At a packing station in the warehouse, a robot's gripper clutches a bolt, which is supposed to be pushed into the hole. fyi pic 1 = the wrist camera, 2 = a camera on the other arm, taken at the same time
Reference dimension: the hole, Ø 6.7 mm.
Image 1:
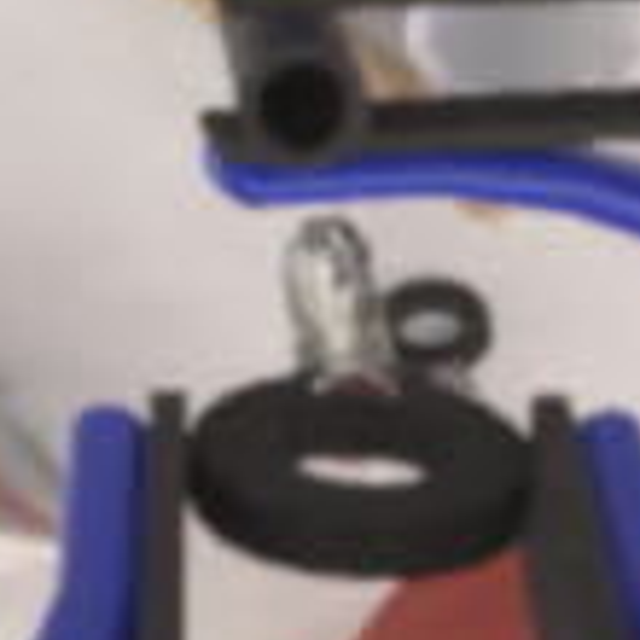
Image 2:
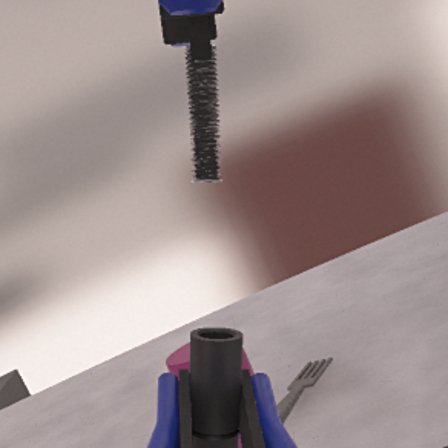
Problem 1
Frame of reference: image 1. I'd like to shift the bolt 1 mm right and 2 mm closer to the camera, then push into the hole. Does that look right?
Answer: No. Tilt the bolt's tail end 2 degrees right and 2 degrees closer to the camera, pivoting on its tip. Then make that move, and slide it straight in.
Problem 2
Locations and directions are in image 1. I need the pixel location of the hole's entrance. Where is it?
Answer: (303, 107)
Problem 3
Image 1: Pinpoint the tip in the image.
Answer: (325, 255)
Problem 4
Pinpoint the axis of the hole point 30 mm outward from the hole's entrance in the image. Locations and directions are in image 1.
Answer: (339, 229)
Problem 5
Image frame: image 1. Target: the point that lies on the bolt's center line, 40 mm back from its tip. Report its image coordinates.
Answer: (371, 544)
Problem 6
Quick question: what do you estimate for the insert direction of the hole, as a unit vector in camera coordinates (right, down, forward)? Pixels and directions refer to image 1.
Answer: [-0.03, -0.41, 0.91]
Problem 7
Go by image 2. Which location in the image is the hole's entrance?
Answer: (216, 333)
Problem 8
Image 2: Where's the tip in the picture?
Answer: (206, 182)
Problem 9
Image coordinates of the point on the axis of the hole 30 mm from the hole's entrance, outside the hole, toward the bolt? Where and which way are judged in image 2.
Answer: (219, 175)
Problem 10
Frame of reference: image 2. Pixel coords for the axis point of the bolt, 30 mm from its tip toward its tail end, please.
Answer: (199, 23)
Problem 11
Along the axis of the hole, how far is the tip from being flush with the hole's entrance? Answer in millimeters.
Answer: 29 mm
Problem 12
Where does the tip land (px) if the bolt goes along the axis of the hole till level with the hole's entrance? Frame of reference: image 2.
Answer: (204, 332)
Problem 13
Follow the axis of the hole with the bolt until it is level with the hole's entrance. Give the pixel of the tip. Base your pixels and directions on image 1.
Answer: (293, 135)
